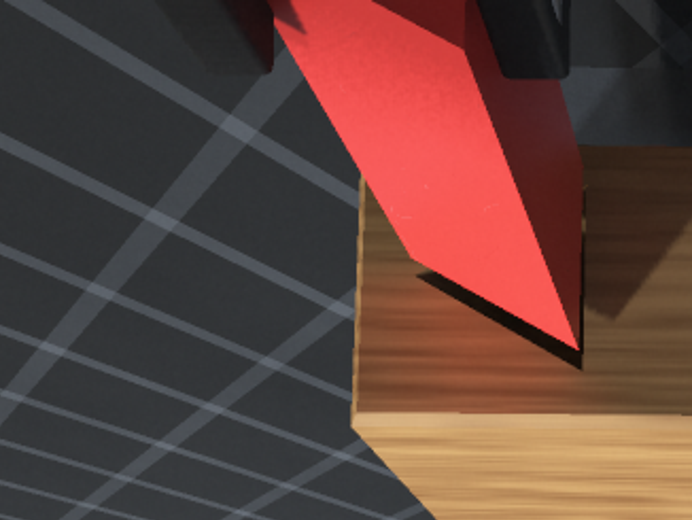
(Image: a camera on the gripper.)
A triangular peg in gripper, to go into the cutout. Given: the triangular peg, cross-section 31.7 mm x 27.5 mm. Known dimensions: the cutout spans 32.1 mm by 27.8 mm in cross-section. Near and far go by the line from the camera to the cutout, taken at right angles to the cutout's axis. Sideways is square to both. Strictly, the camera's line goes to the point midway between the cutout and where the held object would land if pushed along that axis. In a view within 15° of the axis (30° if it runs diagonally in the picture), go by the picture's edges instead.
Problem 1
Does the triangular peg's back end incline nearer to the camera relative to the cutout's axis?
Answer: no

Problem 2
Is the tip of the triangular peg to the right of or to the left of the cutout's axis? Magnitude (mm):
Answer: 1 mm right

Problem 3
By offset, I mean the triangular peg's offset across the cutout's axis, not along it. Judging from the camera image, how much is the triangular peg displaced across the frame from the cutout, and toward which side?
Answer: 1 mm toward the right

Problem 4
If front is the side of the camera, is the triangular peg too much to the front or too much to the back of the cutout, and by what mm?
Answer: Too much to the back, 2 mm.

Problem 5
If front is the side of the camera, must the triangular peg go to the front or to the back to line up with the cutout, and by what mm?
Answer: To the front, 2 mm.
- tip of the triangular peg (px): (524, 257)
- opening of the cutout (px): (528, 277)
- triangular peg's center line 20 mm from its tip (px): (483, 157)
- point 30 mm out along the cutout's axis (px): (468, 127)
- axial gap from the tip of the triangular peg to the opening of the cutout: 2 mm
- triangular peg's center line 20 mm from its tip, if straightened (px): (486, 160)
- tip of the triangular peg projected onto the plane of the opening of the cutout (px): (528, 267)
